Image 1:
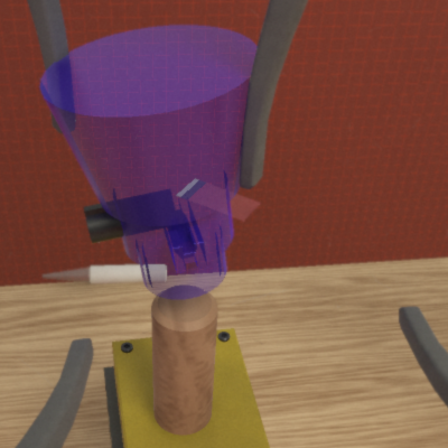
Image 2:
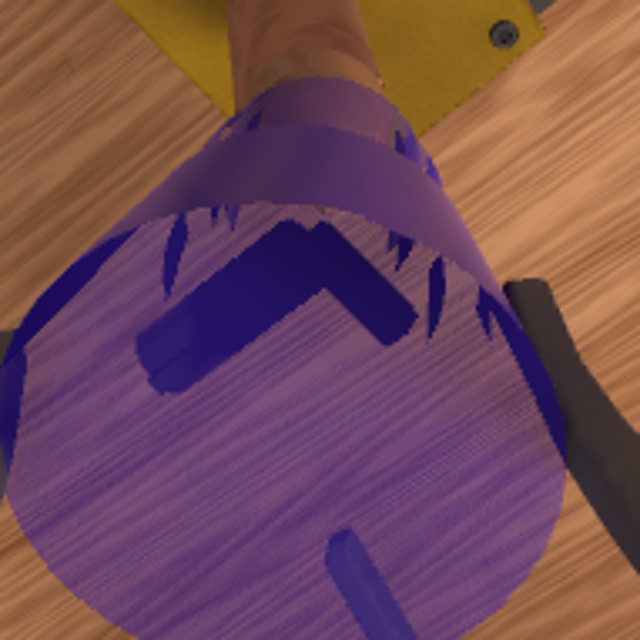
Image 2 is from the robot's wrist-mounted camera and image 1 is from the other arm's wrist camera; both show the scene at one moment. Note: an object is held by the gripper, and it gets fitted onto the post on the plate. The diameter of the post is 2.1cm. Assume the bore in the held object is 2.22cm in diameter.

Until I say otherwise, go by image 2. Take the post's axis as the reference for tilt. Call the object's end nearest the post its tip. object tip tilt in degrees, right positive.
9
